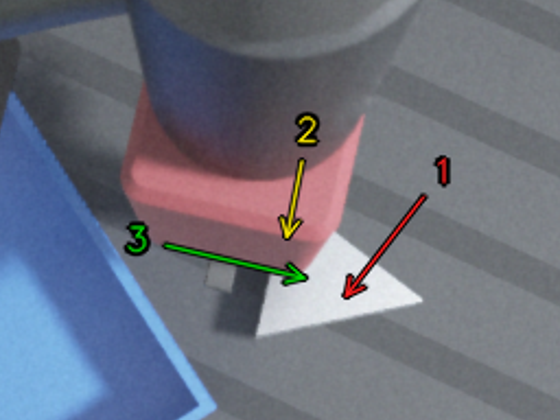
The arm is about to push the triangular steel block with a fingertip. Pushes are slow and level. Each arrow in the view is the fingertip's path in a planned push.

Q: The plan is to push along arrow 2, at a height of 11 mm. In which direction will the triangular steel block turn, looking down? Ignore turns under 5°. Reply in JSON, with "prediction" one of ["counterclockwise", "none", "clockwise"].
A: {"prediction": "counterclockwise"}
